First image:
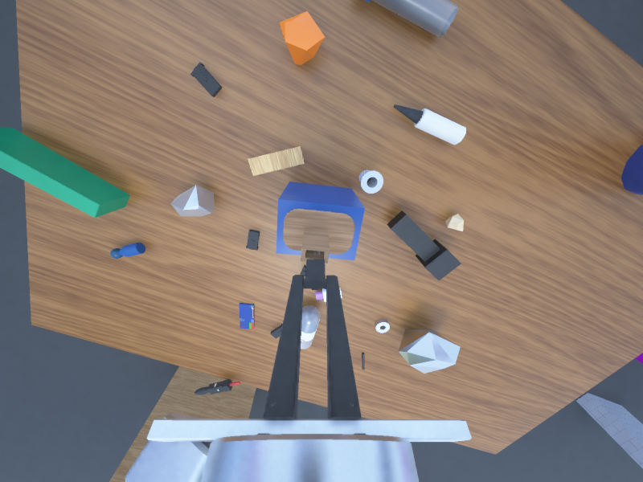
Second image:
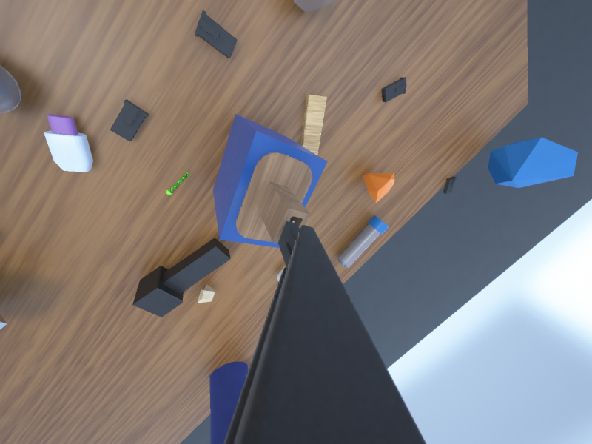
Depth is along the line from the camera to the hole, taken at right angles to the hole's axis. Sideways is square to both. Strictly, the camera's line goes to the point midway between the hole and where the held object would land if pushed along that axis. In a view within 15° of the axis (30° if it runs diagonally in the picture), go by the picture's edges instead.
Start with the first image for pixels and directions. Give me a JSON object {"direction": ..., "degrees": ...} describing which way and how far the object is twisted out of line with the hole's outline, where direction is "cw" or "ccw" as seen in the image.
{"direction": "ccw", "degrees": 5}
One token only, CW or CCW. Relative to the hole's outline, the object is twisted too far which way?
CCW
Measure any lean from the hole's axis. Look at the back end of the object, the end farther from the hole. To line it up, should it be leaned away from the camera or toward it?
Toward it
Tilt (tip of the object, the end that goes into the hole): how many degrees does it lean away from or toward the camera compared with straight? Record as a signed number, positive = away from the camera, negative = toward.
-6°
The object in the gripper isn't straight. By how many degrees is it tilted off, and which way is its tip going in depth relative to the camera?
6°, tip toward the camera
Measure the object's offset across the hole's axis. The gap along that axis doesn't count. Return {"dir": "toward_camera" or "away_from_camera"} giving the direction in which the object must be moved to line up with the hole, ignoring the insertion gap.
{"dir": "toward_camera"}
